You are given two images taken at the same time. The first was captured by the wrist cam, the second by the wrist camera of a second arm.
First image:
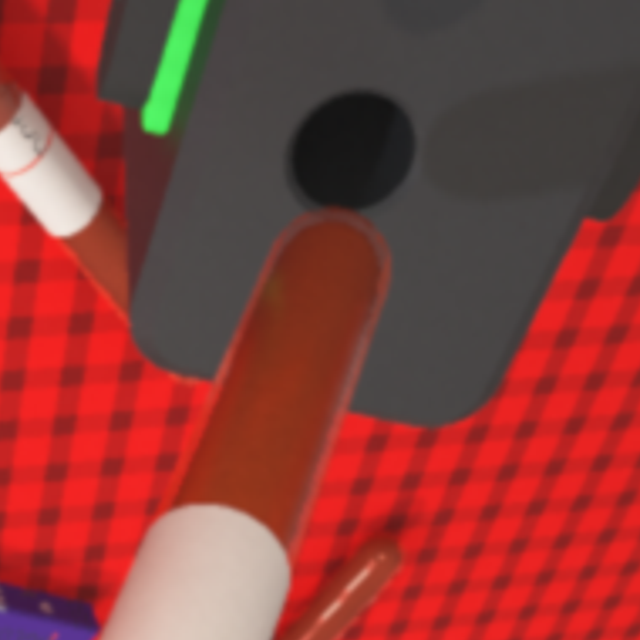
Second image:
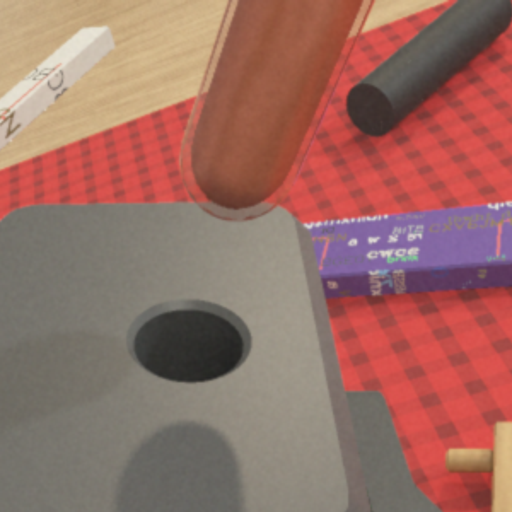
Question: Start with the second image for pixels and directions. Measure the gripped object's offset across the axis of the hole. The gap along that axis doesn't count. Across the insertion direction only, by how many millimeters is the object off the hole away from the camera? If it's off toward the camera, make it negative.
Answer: +1.4 mm

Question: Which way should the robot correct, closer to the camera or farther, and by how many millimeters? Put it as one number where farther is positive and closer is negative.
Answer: -1.4 mm

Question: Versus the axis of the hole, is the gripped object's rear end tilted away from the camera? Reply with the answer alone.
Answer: Yes

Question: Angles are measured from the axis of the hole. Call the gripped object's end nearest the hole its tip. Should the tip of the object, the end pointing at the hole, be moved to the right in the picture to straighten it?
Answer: Yes
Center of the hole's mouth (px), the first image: [354, 157]
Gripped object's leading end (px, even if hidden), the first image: [339, 243]
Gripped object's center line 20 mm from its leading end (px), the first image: [281, 393]
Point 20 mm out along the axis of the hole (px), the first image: [385, 295]
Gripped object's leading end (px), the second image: [219, 210]
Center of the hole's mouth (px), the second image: [188, 339]
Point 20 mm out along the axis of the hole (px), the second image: [199, 114]
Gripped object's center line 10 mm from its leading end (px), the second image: [269, 81]
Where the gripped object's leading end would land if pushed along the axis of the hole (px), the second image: [211, 329]
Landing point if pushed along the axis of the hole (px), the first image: [324, 167]

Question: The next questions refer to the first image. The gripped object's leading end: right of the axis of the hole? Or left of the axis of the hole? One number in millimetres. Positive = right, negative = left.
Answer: -2.3
